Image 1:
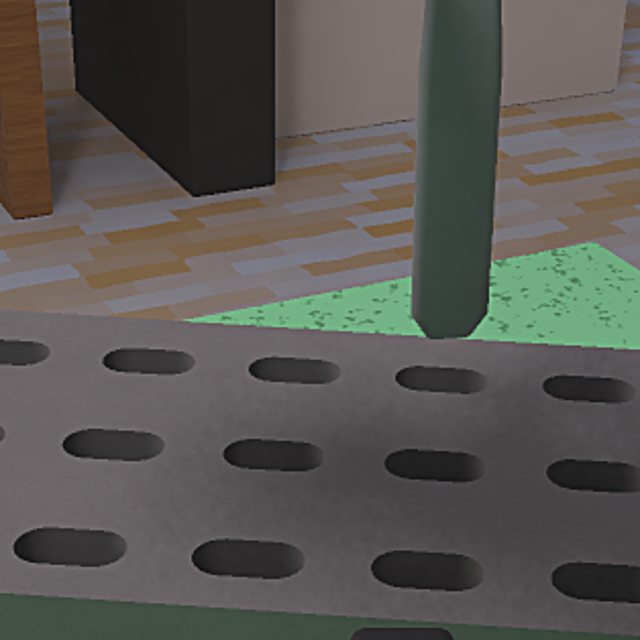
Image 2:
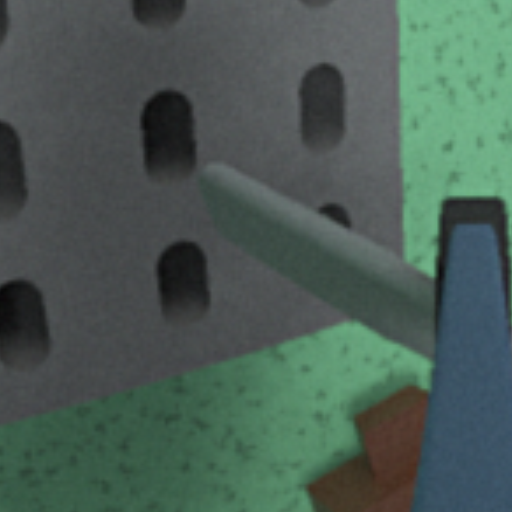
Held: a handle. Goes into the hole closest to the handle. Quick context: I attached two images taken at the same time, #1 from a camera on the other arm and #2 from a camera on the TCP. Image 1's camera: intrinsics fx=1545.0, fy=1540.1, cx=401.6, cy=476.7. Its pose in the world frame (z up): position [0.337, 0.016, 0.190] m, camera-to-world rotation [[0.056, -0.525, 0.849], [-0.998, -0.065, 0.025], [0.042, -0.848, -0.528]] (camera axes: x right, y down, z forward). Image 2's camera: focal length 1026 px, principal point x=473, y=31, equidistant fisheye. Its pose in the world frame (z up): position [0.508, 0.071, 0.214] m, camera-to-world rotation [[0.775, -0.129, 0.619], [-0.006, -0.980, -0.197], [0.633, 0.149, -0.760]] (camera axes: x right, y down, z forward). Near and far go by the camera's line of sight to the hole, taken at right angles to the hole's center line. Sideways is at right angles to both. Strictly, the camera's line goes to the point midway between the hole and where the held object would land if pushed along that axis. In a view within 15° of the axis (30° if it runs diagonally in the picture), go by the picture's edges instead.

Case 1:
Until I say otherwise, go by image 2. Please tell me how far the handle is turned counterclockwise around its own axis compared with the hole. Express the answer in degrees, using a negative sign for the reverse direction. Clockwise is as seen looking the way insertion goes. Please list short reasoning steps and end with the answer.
Across its leading end, its midline runs from x=202, y=198 to x=219, y=189
Matched to the hole, that would run from x=202, y=196 to x=220, y=192
So it's rolled about 16° counterclockwise
=> 16
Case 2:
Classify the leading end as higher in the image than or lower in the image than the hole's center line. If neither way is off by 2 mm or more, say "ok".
Lower
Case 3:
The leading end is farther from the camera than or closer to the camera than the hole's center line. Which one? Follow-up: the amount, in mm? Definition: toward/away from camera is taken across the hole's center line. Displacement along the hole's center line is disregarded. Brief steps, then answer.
Image 2: leading end at x=211, y=194, hole at x=169, y=139
Image 1: leading end at x=448, y=334, hole at x=435, y=465
Let g be the gap along the axis, d the offset away from image 2's camera, and s the offset downward in image 2
s ≈ 4.0 mm
In image 2 it looks 10.0 mm out along the axis: 0.45 g + 0.89 d - 0.02 s = 10.0
In image 1 it looks 22.0 mm out along the axis: 0.85 g + 0.39 d - 0.34 s = 22.0
Solving: g = 29.0 mm, d = -3.3 mm
=> Closer, 3.3 mm
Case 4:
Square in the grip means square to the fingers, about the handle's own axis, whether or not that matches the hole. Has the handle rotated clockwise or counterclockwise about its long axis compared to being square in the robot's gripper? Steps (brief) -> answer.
Across its leading end, its midline runs from x=202, y=198 to x=219, y=189
Square in the fingers, that would run from x=202, y=196 to x=220, y=192
So it's rolled about 16° counterclockwise
=> Counterclockwise
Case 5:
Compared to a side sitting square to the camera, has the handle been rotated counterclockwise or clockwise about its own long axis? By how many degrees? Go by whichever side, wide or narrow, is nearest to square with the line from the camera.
Clockwise, 34°
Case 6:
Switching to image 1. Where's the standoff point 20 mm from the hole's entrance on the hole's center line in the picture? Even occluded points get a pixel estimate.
x=441, y=366
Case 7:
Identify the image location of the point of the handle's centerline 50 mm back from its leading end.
x=461, y=32
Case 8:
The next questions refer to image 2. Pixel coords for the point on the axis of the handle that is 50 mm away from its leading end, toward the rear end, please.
x=403, y=304
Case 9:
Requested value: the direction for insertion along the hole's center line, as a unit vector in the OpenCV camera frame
[-0.63, -0.15, 0.76]
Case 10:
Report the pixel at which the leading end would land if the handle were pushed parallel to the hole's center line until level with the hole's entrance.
x=143, y=148
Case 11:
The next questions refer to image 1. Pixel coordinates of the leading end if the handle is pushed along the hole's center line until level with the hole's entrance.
x=439, y=480
